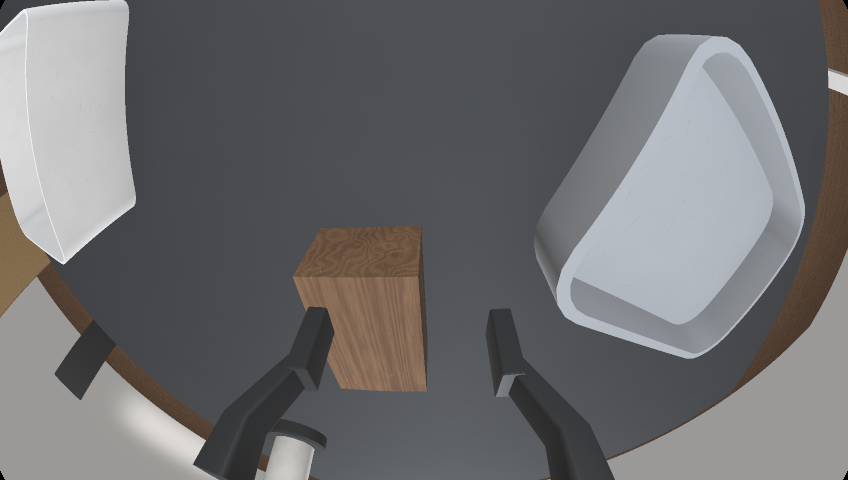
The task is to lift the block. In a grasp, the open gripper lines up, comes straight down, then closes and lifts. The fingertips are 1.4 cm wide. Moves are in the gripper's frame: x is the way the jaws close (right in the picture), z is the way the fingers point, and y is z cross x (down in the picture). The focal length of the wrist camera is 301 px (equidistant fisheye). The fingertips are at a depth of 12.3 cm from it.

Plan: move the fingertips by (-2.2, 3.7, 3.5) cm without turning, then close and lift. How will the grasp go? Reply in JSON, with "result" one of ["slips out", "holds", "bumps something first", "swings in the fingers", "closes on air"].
{"result": "holds"}

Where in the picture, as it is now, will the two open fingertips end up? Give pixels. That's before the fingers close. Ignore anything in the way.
(324, 317) and (434, 320)

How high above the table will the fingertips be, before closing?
2.2 cm

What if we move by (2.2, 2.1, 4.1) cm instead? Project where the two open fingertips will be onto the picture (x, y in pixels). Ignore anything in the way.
(394, 294) and (511, 293)

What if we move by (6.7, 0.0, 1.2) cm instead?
(484, 302) and (610, 295)

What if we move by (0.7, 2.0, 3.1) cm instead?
(364, 305) and (487, 305)

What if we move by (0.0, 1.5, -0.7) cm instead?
(335, 354) and (484, 357)

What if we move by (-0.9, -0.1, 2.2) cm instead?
(325, 286) and (462, 287)

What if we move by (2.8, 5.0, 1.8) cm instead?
(404, 357) and (518, 354)

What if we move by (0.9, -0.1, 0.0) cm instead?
(351, 319) and (509, 319)
